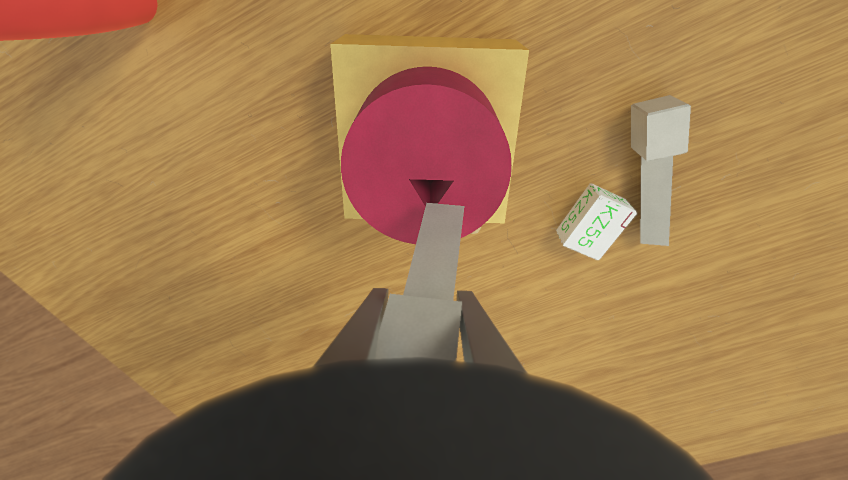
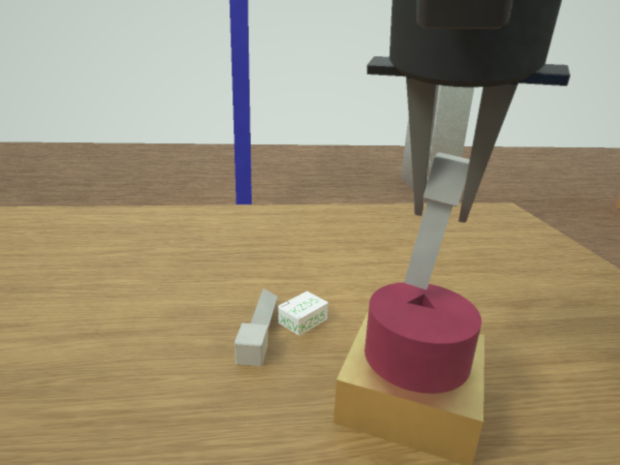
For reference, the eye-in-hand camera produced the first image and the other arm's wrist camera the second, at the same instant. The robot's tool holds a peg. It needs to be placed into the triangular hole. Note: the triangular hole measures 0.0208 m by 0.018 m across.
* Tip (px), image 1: [444, 213]
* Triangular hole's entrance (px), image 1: [431, 191]
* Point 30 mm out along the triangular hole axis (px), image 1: [430, 223]
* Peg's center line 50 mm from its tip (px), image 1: [431, 289]
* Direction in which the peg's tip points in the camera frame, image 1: [0.14, -0.59, 0.80]
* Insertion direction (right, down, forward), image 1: [0.02, -0.52, 0.85]
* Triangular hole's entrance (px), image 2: [422, 301]
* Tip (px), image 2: [416, 283]
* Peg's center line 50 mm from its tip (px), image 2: [435, 220]
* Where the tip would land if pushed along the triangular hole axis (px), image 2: [414, 296]
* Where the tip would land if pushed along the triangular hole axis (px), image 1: [444, 202]
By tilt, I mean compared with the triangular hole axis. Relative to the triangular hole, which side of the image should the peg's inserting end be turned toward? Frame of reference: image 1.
Left
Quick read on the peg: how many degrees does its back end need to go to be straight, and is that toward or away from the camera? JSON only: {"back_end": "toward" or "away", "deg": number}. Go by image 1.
{"back_end": "toward", "deg": 5}
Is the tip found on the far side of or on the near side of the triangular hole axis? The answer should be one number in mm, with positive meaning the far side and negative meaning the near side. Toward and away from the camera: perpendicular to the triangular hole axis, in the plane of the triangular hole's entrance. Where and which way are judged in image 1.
5.9
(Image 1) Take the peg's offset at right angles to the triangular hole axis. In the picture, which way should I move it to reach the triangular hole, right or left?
left
